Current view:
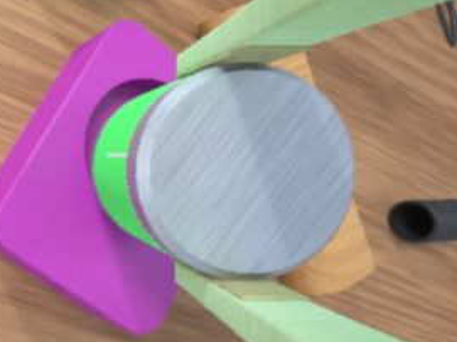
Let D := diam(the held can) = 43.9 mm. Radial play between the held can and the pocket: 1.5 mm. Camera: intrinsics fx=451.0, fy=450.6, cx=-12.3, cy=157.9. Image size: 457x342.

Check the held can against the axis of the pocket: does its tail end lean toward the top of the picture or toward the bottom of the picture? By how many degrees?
down, 3 degrees
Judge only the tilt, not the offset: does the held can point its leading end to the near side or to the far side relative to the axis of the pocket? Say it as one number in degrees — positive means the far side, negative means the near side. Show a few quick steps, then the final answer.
If it were straight, the held can would be seen about 39° from end-on
It's seen about 21° from end-on
Its tail end leans 39 - 21 = 18° to the near side, so its leading end points to the far side
Answer: 18
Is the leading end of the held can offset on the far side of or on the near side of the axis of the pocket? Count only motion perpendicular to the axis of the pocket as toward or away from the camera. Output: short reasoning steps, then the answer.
Leading end at [162, 167], pocket at [150, 151]
Gap along the axis ≈ 6.4 mm
Pushed straight in, it lands at [148, 168]
Its miss has a component of 4.6 px to the near side
Scale that way ≈ 2.7 px/mm
Offset = 4.6 / 2.7 = 1.7 mm
Answer: near side
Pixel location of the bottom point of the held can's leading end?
[170, 233]
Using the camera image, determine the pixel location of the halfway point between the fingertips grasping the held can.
[197, 169]
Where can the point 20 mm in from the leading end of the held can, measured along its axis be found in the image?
[192, 168]
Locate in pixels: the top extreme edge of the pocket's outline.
[140, 78]
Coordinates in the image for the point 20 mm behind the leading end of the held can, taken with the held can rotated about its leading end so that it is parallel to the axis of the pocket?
[214, 162]
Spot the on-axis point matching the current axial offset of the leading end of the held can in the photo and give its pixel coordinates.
[164, 149]
